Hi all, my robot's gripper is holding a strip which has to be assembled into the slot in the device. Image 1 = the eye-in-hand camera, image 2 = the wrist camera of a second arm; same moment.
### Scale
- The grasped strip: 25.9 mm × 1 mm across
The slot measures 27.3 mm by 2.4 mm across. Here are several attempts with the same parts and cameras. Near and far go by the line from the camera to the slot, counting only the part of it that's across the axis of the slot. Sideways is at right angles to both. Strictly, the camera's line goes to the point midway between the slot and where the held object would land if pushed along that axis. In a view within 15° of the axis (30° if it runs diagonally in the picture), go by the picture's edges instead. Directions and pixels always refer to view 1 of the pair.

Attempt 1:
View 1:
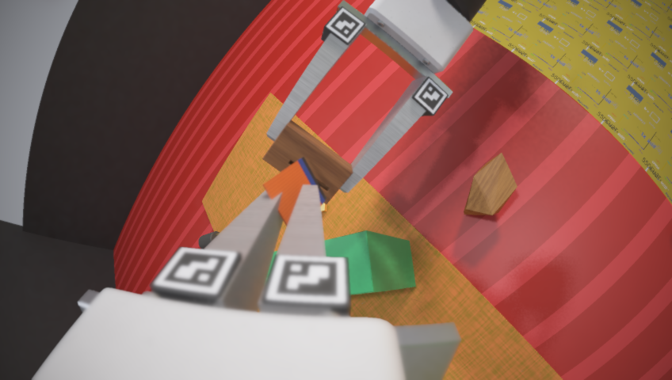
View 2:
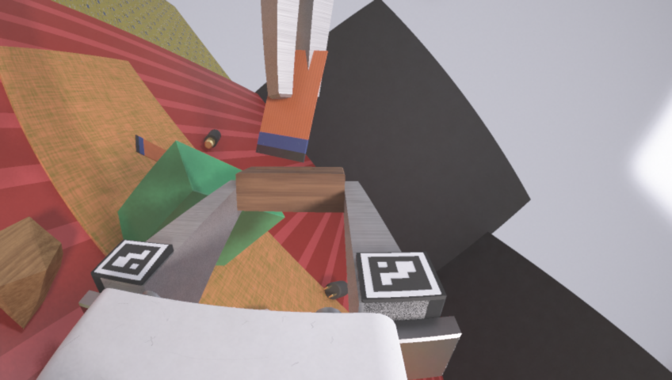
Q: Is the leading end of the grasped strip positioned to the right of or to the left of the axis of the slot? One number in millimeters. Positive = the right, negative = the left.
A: 3.0

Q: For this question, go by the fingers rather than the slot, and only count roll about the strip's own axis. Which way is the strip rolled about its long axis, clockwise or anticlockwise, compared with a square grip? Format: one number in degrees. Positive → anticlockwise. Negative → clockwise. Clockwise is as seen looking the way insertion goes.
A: 30.3

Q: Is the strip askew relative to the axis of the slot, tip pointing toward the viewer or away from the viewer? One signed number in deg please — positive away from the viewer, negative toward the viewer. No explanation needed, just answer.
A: 0.1

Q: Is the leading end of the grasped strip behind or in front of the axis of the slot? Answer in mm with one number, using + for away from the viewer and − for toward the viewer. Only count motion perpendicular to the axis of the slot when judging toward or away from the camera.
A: -1.6

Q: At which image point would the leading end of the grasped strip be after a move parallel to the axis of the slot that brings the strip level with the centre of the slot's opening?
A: (315, 174)

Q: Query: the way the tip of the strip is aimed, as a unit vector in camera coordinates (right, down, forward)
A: [0.20, -0.31, 0.93]

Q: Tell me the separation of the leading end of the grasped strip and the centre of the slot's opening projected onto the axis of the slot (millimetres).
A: 5.4 mm

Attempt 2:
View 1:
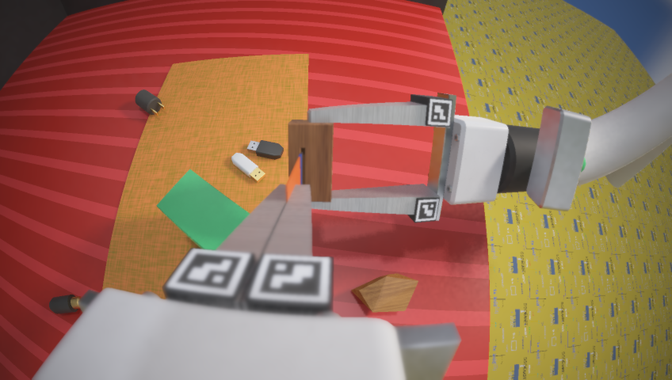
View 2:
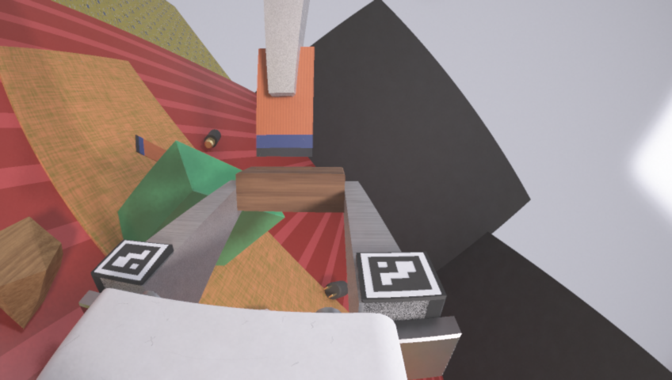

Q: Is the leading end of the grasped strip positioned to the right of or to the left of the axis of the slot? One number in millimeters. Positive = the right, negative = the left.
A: 0.0

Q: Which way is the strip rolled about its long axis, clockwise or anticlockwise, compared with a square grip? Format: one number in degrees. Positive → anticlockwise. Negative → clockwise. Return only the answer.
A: 0.0

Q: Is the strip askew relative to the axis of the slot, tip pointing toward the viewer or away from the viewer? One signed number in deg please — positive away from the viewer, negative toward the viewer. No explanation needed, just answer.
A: 0.0

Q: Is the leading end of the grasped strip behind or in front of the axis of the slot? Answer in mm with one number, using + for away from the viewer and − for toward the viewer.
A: 0.0

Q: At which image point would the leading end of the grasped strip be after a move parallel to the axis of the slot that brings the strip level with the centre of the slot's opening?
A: (302, 172)

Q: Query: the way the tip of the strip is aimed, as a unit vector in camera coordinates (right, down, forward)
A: [0.00, -0.36, 0.93]

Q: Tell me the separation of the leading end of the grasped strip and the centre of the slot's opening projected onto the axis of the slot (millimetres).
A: 5.6 mm

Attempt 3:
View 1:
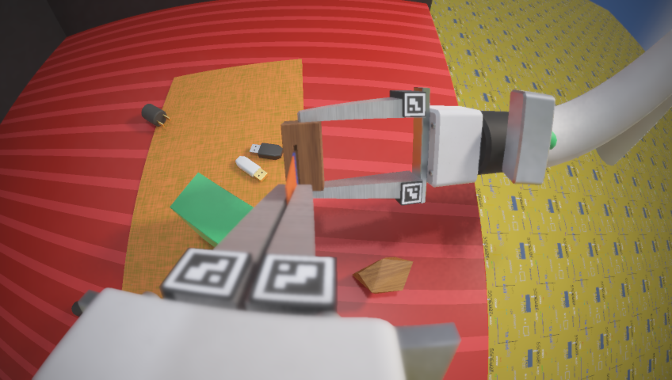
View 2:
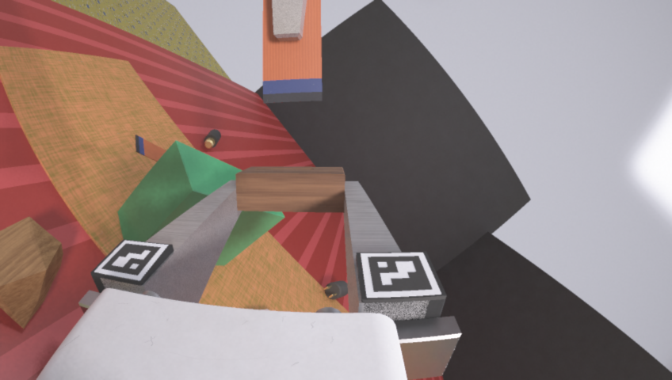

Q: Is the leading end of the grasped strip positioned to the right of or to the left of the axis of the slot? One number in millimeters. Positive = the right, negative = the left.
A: 1.9

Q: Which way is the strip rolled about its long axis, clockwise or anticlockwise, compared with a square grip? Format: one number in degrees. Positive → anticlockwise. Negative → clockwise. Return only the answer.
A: 4.6

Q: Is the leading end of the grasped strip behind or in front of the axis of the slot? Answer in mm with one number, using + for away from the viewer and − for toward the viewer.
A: -5.7

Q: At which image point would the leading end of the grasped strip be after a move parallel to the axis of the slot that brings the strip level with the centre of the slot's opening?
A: (302, 159)

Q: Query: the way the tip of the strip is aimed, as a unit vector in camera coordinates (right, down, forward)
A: [-0.07, -0.39, 0.92]

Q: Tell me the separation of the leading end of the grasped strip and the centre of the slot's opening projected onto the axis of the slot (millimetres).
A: 30.1 mm

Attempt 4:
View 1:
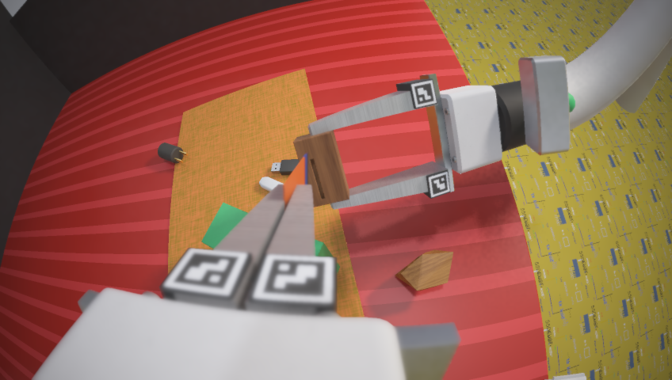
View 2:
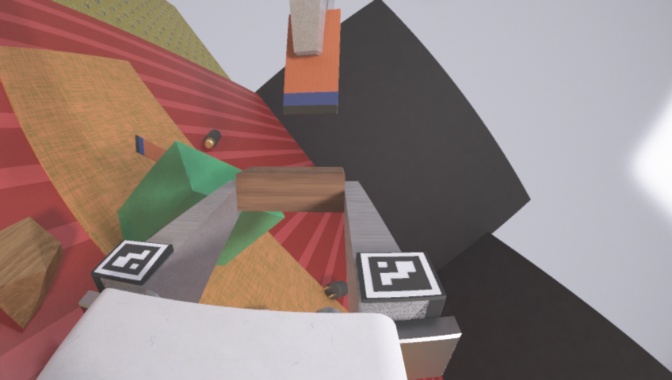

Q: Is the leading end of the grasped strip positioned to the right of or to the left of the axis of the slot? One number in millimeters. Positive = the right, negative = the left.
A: -6.4

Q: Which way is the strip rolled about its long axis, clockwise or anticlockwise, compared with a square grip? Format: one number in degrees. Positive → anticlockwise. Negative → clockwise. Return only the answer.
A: 0.0

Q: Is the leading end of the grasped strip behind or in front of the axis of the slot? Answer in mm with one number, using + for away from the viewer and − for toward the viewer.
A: -9.4

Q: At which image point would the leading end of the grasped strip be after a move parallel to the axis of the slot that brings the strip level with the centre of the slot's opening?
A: (312, 162)

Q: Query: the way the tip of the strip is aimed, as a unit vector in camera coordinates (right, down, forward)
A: [0.08, -0.36, 0.93]

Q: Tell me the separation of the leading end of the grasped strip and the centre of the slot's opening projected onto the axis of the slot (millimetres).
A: 24.9 mm

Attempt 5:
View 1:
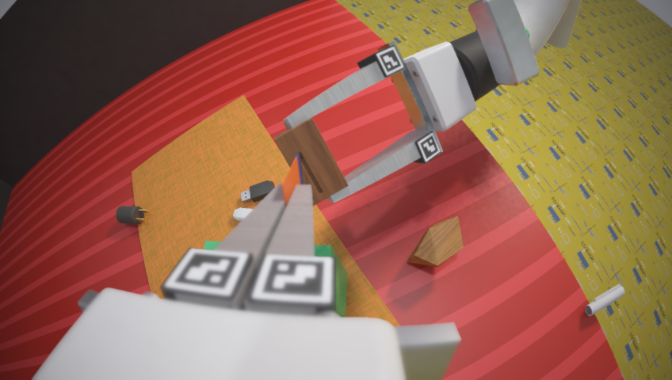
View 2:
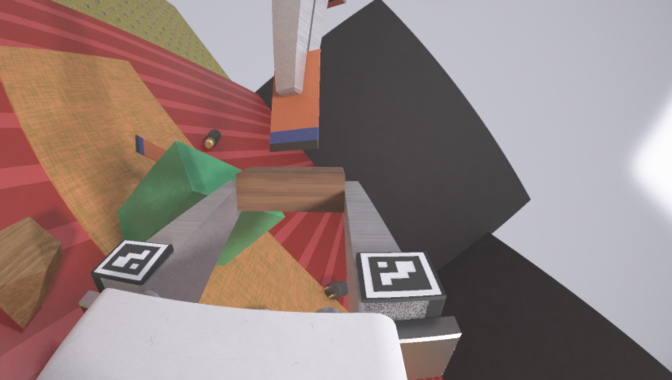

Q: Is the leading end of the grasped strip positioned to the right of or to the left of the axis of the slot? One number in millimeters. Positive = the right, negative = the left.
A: -5.6

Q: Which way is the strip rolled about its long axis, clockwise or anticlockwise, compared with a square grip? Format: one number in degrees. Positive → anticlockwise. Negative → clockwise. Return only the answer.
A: 6.5

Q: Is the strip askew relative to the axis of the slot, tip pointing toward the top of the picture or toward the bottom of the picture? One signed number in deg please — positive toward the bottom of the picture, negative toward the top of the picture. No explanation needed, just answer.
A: -6.7

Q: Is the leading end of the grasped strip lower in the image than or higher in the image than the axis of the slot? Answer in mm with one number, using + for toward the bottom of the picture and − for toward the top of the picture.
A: -0.9

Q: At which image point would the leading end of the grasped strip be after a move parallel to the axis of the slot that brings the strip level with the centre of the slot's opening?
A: (300, 172)

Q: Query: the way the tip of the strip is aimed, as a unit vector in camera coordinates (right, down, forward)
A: [0.00, -0.36, 0.93]

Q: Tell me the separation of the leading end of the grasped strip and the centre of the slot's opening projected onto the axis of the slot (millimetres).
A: 8.1 mm
